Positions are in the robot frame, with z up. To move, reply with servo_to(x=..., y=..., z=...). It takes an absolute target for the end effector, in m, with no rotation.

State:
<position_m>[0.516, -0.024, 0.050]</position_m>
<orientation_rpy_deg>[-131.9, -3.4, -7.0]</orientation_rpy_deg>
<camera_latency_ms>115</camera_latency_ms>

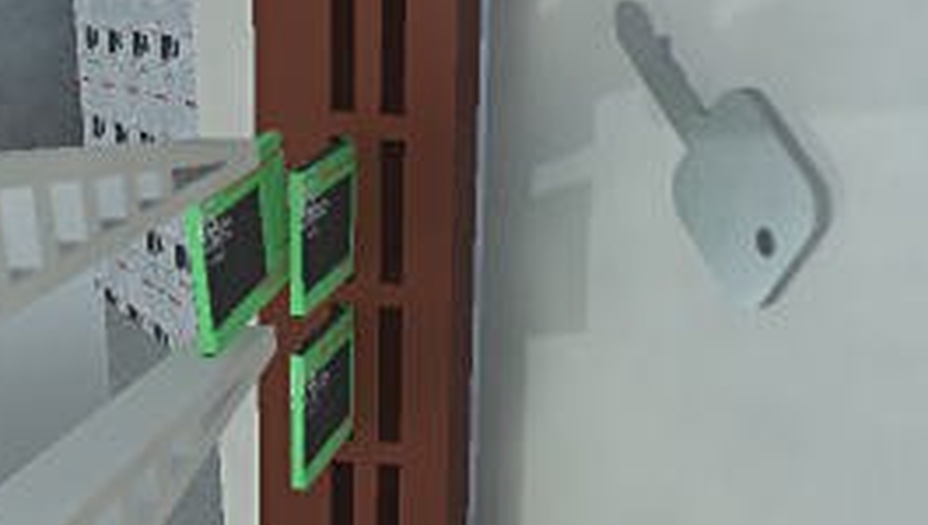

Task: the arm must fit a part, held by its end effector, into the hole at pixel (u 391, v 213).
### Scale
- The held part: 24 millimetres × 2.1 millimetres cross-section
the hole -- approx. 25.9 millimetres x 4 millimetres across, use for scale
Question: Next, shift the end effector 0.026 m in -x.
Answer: servo_to(x=0.490, y=-0.024, z=0.050)
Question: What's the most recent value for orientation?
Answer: [-131.9, -3.4, -7.0]
